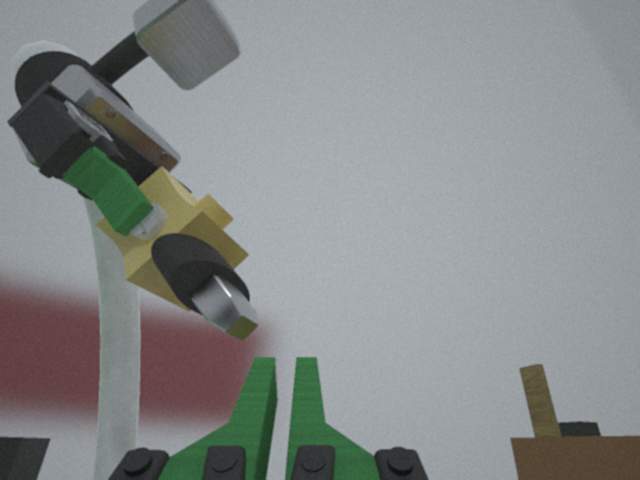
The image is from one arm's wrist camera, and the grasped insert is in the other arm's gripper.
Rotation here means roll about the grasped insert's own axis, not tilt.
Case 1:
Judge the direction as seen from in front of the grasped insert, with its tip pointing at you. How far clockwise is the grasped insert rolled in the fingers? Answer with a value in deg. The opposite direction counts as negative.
+5.5
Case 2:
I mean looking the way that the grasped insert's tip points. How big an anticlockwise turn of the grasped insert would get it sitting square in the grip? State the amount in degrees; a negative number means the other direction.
-5.5
